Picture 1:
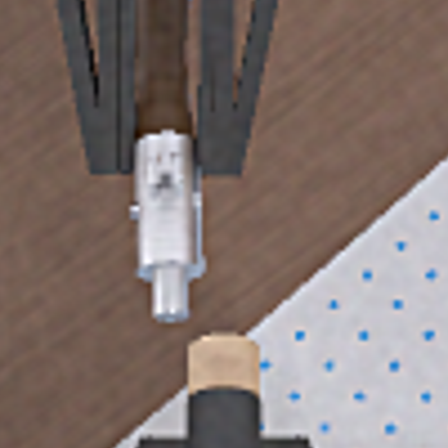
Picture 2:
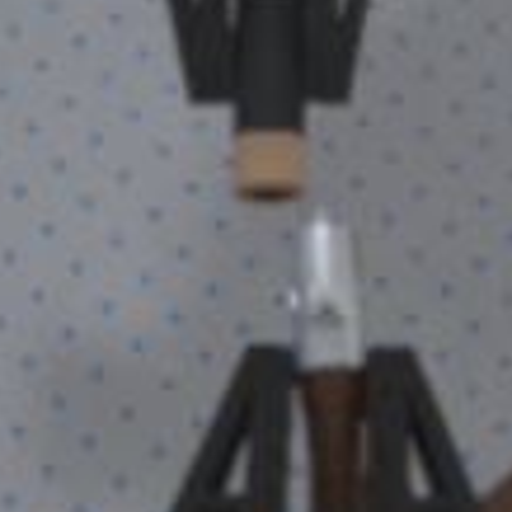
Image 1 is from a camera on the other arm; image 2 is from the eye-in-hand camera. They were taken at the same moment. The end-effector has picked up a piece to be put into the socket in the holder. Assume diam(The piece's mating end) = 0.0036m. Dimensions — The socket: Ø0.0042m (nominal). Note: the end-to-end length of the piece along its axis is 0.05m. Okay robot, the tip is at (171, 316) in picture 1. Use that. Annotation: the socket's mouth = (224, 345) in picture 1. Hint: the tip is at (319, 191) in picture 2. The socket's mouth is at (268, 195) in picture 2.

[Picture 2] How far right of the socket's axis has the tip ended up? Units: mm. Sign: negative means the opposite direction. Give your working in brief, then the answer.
Tip at (319, 191), socket at (268, 195)
Gap along the axis ≈ 1.3 mm
Pushed straight in, it lands at (319, 180)
Its miss has a component of 51.1 px right
Scale that way ≈ 9.64 px/mm
Offset = 51.1 / 9.64 = 5.3 mm
So: 5.3
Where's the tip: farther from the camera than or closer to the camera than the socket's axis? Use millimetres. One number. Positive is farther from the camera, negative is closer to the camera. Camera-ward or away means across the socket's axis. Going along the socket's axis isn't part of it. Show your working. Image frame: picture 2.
Picture 2: tip at (319, 191), socket at (268, 195)
Picture 1: tip at (171, 316), socket at (224, 345)
Let g be the gap along the axis, d the offset away from picture 2's camera, and s the offset to the right in picture 2
s ≈ 5.3 mm
In picture 2 it looks -0.4 mm out along the axis: 0.95 g + 0.3 d = -0.4
In picture 1 it looks 3.0 mm out along the axis: 0.93 g - 0.36 d - 0.01 s = 3.0
Solving: g = 1.2 mm, d = -5.3 mm
So: -5.3
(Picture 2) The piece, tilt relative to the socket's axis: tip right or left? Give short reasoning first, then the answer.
Tip at (319, 191)
30 mm back along its center line: (337, 479)
If it were straight, that would be at (321, 483)
The difference has a component of 15.0 px right
At about 10.43 px/mm, that's 15.0 / 10.43 = 1.4 mm
Its rear end leans asin(1.4 / 30) = 3° that way, so its tip points left
So: Left
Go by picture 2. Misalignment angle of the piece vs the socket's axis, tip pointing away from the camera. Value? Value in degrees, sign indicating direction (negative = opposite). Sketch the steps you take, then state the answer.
If it were straight, the piece would be seen about 73° from end-on
It's seen about 68° from end-on
Its rear end leans 73 - 68 = 5° closer to the camera, so its tip points farther from the camera
So: 5
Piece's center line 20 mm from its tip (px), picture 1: (165, 140)
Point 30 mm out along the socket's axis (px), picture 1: (224, 102)
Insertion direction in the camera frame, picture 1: [0.00, 0.84, -0.54]
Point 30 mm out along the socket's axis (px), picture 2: (267, 477)
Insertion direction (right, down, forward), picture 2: [-0.01, -0.89, 0.46]
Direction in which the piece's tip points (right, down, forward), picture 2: [-0.06, -0.85, 0.53]
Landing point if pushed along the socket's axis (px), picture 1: (171, 327)
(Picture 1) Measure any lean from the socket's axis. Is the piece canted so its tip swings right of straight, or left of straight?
Right
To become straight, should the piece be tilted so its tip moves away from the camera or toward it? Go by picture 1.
It should be tilted so its tip moves toward the camera.
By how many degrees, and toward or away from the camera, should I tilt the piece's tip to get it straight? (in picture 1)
5 degrees, toward the camera.
